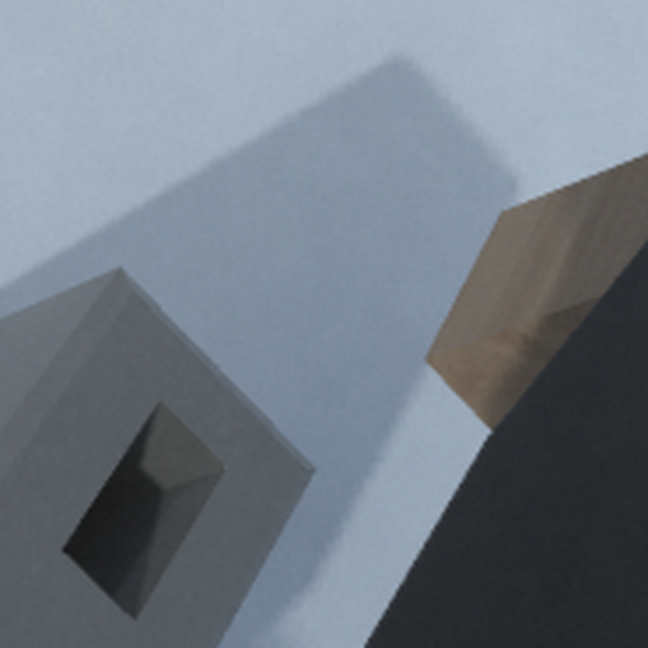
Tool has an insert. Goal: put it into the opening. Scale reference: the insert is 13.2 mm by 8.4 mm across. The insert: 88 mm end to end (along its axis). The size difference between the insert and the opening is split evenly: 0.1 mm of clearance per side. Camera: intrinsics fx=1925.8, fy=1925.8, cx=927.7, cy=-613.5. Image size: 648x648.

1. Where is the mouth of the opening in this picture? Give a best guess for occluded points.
(148, 507)
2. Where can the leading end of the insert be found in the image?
(499, 321)
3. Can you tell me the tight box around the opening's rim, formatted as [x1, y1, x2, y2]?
[61, 399, 227, 621]
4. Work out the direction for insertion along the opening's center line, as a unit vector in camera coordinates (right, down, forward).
[-0.79, 0.46, 0.41]
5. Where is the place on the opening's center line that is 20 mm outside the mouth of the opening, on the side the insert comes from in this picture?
(308, 450)
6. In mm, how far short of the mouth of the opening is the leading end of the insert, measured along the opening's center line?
40.4 mm
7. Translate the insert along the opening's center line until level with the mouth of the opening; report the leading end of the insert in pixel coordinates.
(161, 446)
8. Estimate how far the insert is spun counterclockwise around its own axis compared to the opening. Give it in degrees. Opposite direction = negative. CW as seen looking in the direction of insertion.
0
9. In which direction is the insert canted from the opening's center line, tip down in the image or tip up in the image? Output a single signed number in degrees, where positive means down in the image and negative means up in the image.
0
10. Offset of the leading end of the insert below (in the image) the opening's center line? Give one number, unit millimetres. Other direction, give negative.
-4.0
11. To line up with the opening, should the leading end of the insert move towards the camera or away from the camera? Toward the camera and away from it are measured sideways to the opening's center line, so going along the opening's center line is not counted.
Towards
